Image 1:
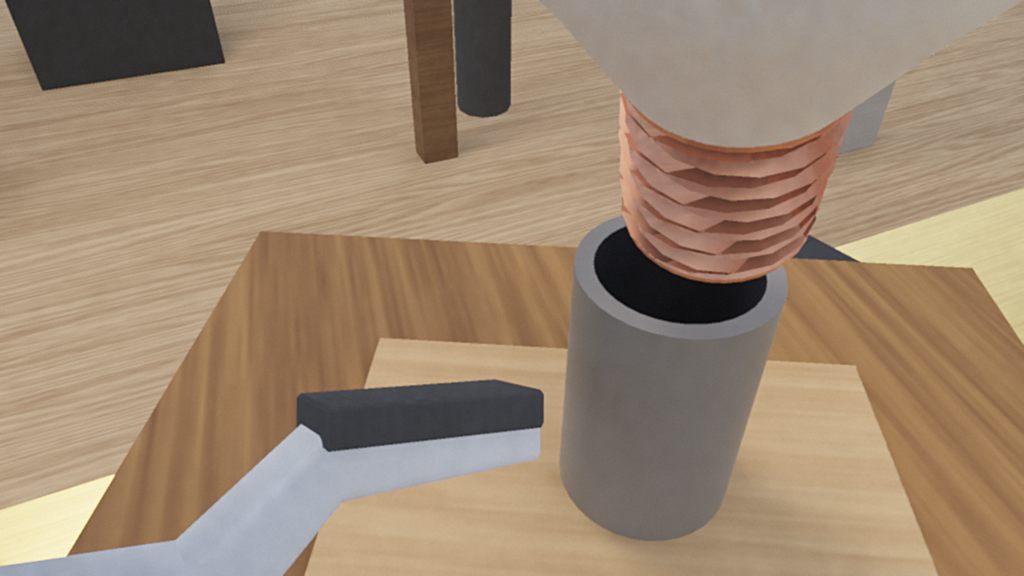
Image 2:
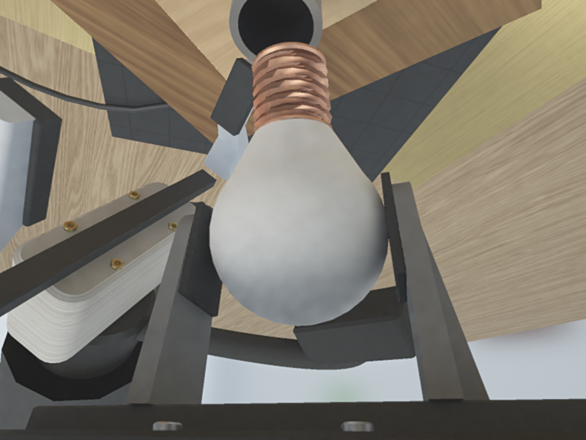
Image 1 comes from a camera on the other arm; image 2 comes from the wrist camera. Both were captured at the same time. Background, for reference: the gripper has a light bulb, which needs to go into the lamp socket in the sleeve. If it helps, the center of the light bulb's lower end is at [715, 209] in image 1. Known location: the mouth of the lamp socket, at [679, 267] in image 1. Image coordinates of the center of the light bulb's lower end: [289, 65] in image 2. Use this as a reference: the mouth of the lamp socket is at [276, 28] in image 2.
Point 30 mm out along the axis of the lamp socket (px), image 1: [713, 84]
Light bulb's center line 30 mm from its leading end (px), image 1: [743, 26]
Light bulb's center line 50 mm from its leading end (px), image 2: [297, 209]
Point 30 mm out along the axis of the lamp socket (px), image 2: [272, 87]
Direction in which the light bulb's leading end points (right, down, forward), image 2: [-0.05, -0.98, 0.18]
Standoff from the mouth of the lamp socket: 15 mm
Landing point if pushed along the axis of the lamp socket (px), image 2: [289, 38]
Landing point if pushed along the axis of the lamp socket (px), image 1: [698, 291]
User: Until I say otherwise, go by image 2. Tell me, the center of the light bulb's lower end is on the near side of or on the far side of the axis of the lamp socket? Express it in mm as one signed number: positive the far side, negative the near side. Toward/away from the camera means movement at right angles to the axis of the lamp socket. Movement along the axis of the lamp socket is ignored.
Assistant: 3
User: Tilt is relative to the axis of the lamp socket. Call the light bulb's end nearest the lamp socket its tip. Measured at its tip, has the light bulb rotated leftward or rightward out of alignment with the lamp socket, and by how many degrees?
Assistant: Leftward, 5°
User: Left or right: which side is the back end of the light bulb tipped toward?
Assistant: Right
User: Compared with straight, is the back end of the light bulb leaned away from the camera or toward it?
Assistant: Away from the camera
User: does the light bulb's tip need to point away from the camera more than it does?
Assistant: yes
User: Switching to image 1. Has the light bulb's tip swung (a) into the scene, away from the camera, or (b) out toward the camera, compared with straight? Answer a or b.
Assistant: a
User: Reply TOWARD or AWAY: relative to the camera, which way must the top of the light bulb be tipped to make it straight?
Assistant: AWAY
